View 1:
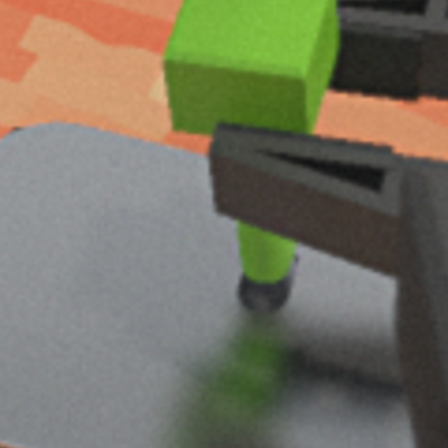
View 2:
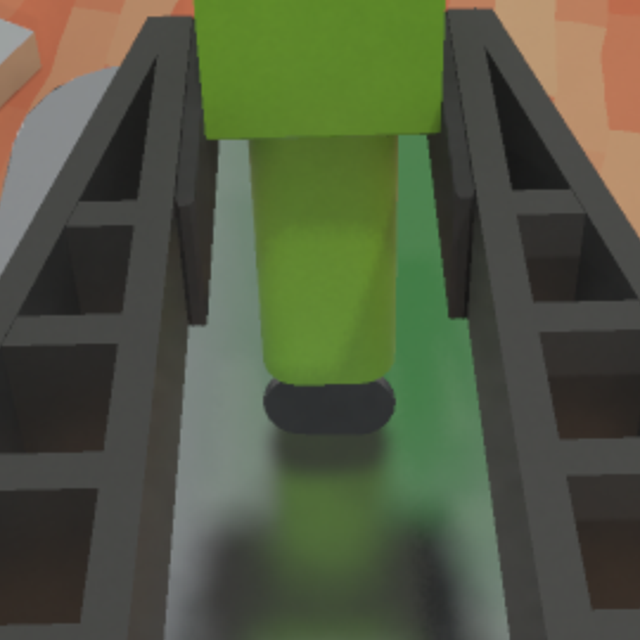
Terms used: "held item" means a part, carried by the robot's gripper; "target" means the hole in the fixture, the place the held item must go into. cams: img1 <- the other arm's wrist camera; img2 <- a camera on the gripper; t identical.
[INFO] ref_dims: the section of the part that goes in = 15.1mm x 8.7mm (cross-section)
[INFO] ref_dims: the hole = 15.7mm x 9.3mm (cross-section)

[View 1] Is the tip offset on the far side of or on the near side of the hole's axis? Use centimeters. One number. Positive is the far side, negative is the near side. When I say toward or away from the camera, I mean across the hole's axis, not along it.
0.00

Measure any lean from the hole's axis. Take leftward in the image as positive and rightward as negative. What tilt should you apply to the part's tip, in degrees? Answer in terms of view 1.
6.5°

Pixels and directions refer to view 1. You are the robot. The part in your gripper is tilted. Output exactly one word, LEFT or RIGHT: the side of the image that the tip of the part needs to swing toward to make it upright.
LEFT
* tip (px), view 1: x=270, y=247
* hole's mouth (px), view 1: x=267, y=277
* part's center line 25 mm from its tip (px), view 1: x=262, y=154
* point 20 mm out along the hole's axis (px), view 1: x=274, y=208
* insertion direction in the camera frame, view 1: [-0.02, 0.58, 0.82]
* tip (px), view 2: x=328, y=354
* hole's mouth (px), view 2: x=329, y=400
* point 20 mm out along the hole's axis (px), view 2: x=328, y=295
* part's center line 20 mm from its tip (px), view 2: x=325, y=225
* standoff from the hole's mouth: 0.90 cm
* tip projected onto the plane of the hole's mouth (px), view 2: x=329, y=399
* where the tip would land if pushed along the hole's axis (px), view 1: x=267, y=276

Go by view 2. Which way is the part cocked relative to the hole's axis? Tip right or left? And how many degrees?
0.7 degrees right

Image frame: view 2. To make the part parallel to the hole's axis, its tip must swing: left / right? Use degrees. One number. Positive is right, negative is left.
-0.7

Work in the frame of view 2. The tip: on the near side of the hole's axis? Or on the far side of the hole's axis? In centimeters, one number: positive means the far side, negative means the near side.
0.01
